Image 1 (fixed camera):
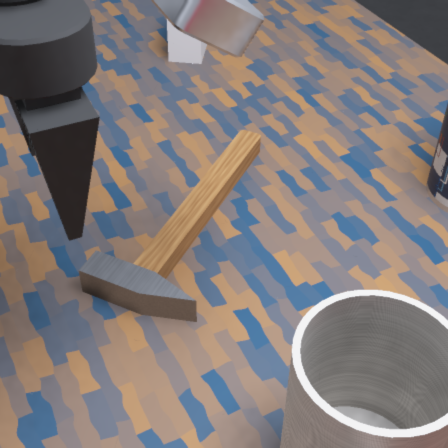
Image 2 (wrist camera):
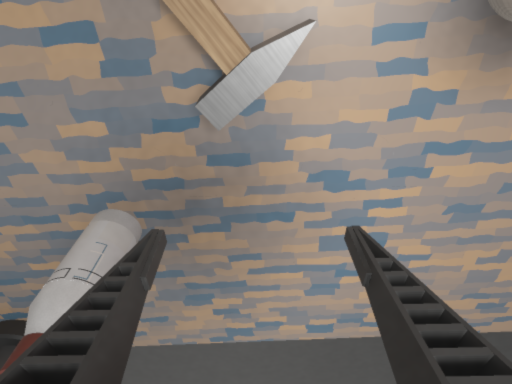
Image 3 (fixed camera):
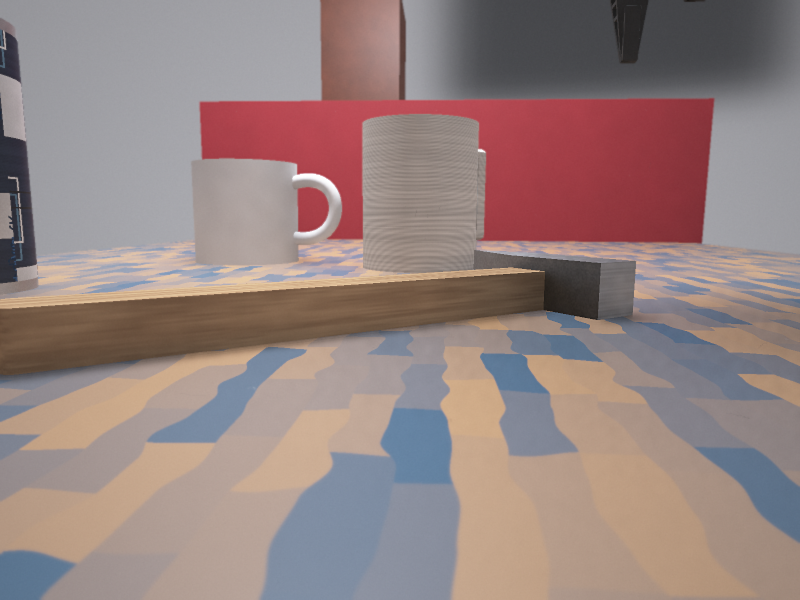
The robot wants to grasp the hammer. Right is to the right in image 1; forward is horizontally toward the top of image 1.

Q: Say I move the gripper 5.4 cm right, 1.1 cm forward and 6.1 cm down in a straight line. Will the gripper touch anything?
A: No.
